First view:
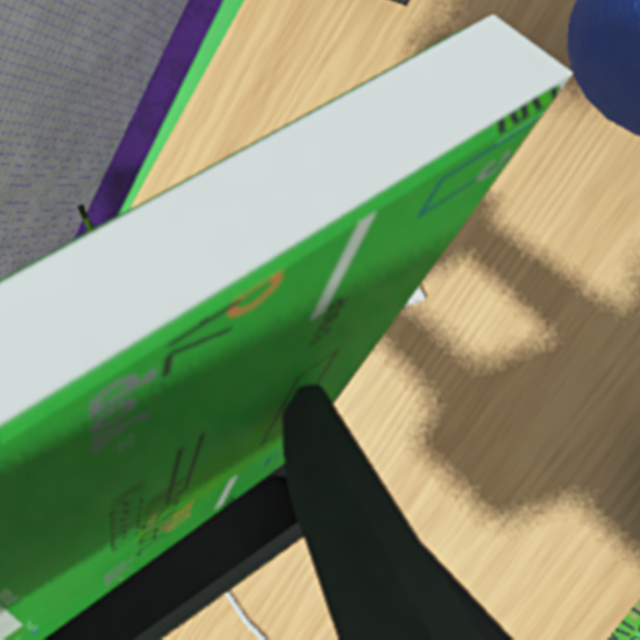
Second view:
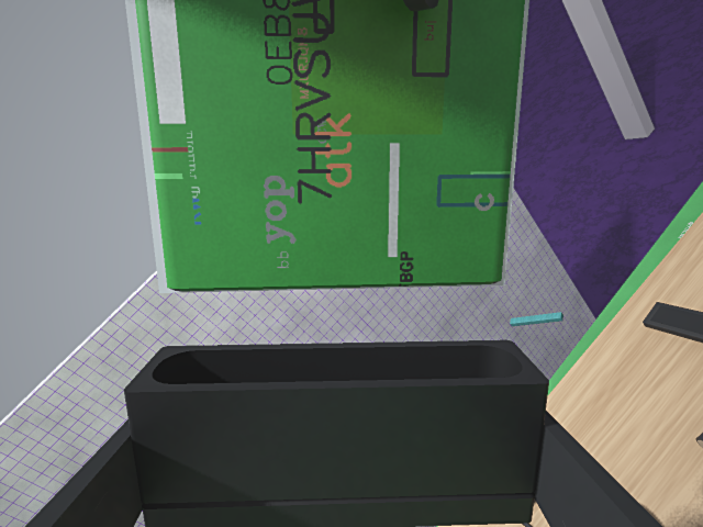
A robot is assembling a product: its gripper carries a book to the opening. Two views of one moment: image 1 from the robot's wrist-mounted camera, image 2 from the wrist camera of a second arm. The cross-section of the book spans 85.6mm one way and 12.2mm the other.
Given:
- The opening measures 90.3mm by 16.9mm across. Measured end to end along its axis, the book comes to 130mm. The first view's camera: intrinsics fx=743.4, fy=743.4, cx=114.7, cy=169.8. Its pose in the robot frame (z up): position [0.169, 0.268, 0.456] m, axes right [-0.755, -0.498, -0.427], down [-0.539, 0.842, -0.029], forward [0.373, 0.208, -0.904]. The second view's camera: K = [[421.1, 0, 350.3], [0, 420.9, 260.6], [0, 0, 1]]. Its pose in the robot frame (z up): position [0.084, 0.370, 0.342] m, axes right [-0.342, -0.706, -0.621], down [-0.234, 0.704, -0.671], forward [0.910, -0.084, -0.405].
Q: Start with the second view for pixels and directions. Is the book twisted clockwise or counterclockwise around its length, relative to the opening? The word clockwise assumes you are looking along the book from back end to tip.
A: counterclockwise

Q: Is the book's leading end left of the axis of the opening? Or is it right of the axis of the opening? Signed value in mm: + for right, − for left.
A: -0.2

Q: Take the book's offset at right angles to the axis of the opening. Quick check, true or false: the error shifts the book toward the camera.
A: False

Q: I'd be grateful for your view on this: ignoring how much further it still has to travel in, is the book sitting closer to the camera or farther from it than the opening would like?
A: farther

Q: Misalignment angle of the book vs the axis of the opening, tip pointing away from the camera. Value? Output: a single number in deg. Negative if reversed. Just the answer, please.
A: -1

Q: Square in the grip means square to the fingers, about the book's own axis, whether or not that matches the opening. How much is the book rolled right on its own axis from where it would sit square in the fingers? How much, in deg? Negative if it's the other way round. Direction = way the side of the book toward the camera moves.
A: +31

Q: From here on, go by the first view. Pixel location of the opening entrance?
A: [167, 567]

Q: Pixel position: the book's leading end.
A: [152, 523]

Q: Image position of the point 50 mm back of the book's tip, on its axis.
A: [164, 466]

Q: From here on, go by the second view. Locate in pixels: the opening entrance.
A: [339, 363]

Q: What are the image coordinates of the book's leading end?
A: [337, 283]

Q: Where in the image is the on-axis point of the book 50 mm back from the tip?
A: [335, 73]

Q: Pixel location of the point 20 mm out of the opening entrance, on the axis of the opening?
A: [338, 286]

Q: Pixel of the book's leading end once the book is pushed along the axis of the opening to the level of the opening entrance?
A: [338, 348]

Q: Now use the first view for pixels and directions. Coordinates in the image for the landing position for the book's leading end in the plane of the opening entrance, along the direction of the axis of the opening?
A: [149, 537]
